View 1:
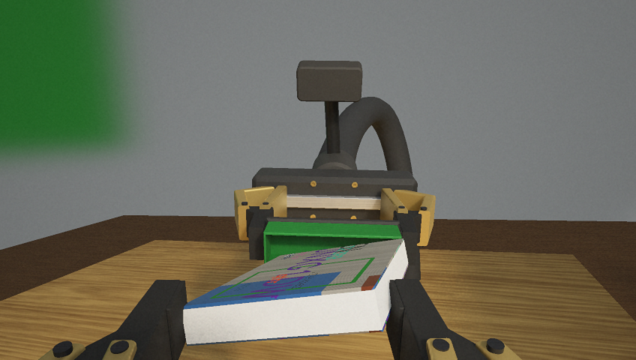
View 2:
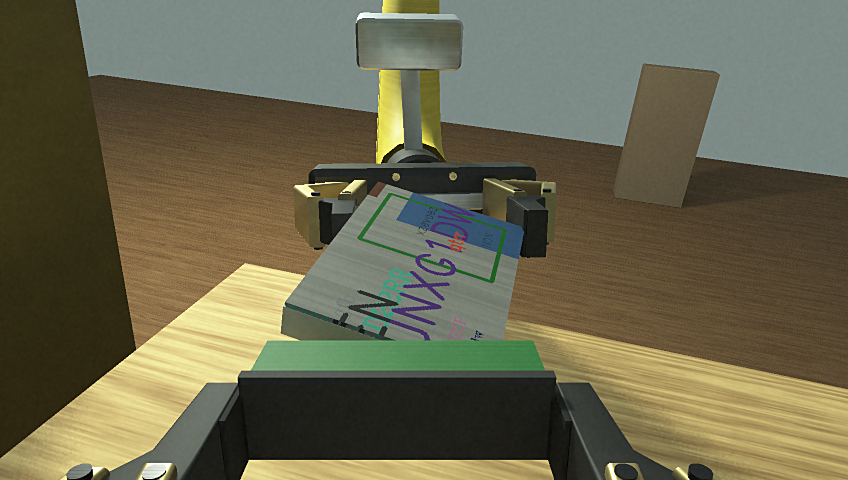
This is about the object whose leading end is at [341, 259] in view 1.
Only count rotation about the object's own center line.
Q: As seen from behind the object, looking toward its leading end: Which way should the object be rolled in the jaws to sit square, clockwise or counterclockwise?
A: Clockwise
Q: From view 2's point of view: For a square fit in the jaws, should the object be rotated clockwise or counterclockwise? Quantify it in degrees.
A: 10.9 deg counterclockwise
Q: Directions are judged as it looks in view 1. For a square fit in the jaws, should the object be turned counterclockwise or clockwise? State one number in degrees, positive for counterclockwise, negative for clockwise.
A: -10.9
